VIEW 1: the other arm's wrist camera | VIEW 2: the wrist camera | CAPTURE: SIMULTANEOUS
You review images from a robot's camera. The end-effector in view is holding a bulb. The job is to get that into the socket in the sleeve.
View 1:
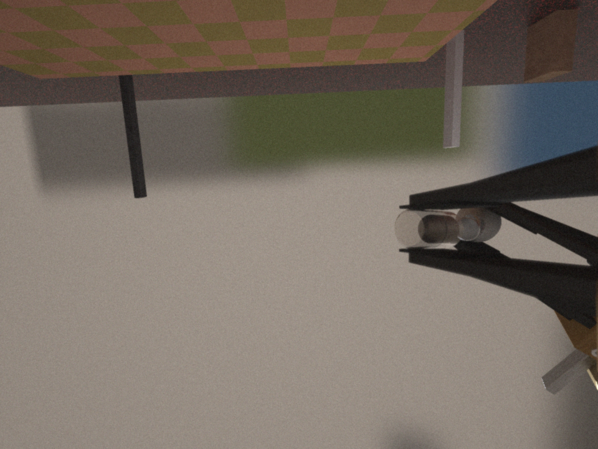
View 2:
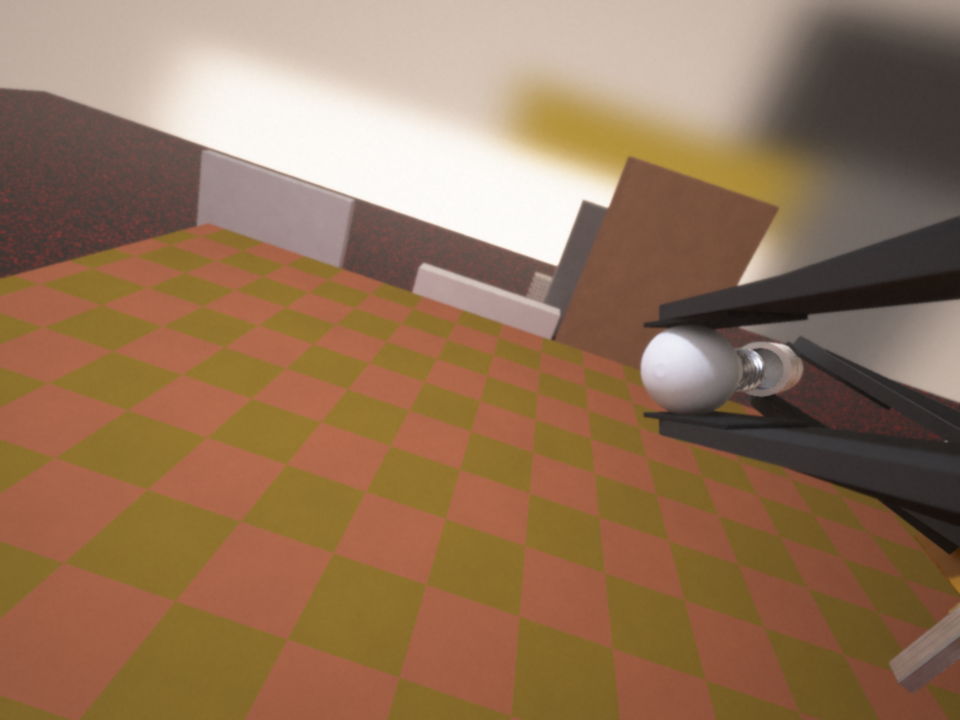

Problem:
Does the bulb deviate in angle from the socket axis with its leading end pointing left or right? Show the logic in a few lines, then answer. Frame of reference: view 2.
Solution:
Leading end at (745, 370)
30 mm back along its center line: (678, 369)
If it were straight, that would be at (716, 372)
The difference has a component of 39.7 px left
At about 4.47 px/mm, that's 39.7 / 4.47 = 8.9 mm
Its tail end leans asin(8.9 / 30) = 17° that way, so its leading end points right
Answer: Right
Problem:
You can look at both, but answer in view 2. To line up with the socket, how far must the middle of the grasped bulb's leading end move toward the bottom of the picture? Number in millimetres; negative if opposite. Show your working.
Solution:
Leading end at (745, 370), socket at (759, 369)
Gap along the axis ≈ 19.0 mm
Pushed straight in, it lands at (758, 369)
Its miss has a component of 0.0 px toward the bottom of the picture
Scale that way ≈ 3.33 px/mm
Offset = 0.0 / 3.33 = 0.0 mm
Answer: 0.0
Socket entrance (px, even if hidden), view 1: (445, 229)
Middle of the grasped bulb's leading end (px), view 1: (466, 229)
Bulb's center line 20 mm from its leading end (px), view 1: (475, 223)
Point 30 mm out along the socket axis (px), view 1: (477, 229)
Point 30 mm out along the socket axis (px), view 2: (736, 371)
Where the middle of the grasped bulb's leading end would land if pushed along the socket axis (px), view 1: (445, 228)
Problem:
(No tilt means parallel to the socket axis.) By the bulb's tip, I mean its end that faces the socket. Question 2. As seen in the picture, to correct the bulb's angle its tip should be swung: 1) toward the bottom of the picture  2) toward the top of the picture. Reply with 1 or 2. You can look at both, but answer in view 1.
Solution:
2
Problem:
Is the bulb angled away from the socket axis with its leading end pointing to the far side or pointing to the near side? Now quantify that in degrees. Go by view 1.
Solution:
Near side, 15 degrees
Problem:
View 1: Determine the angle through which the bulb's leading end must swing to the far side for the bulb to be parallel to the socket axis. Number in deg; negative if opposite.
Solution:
+15
